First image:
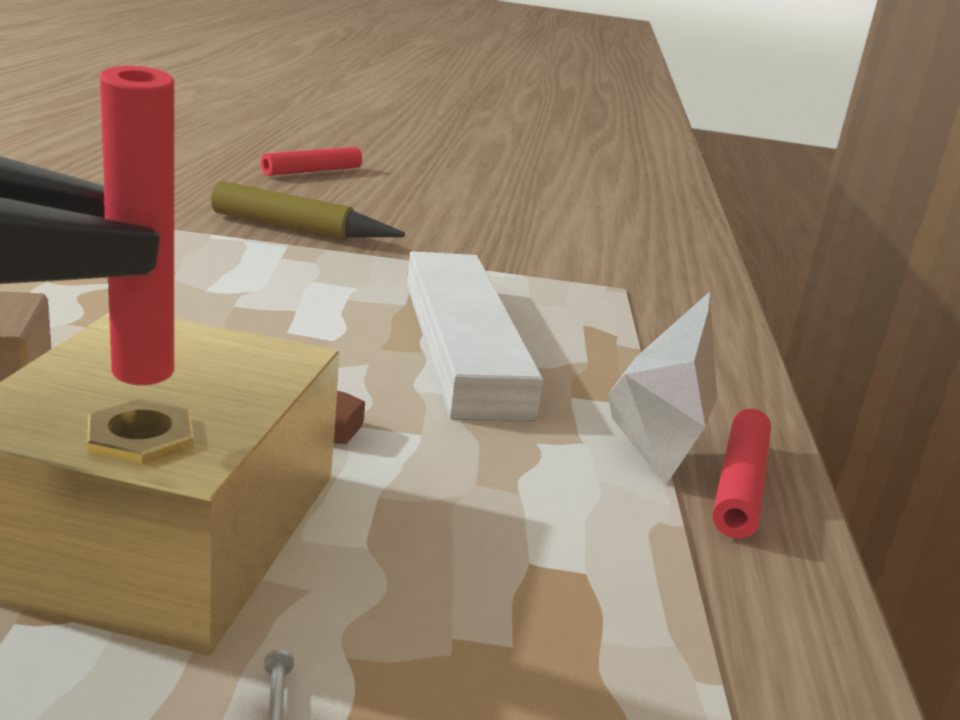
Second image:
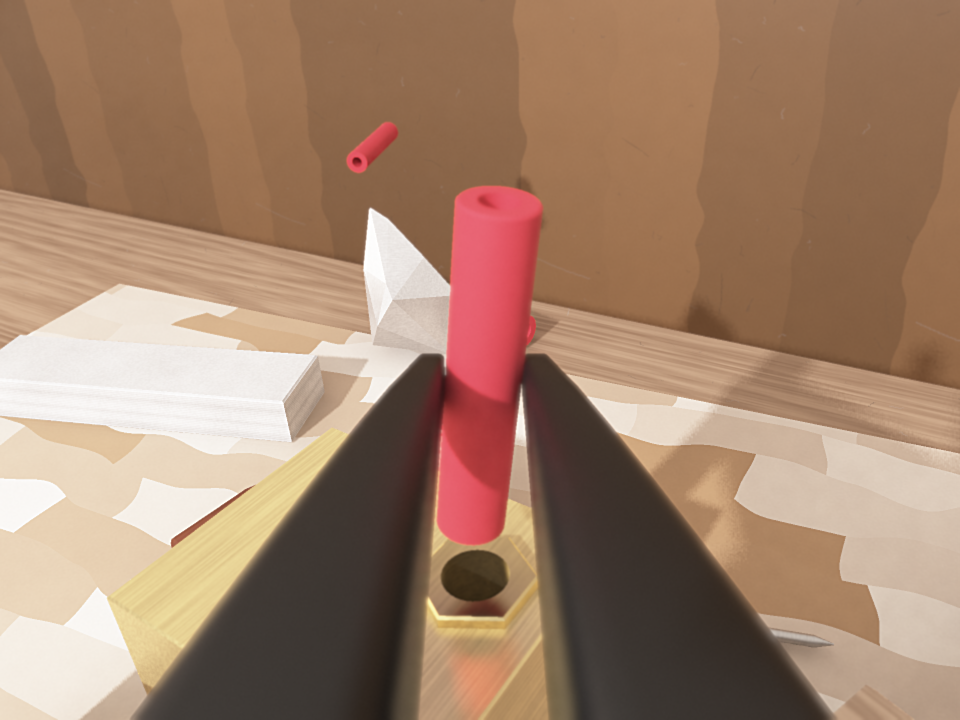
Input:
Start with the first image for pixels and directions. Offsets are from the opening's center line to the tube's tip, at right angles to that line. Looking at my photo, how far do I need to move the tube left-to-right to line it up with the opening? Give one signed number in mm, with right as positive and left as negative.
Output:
-1 mm
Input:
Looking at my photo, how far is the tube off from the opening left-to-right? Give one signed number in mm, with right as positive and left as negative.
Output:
+1 mm
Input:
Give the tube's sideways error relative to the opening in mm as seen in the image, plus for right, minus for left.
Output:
+1 mm
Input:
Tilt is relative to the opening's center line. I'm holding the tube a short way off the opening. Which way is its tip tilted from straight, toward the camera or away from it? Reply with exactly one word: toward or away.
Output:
away
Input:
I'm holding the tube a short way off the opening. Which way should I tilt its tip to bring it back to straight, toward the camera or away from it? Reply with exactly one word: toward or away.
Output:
toward
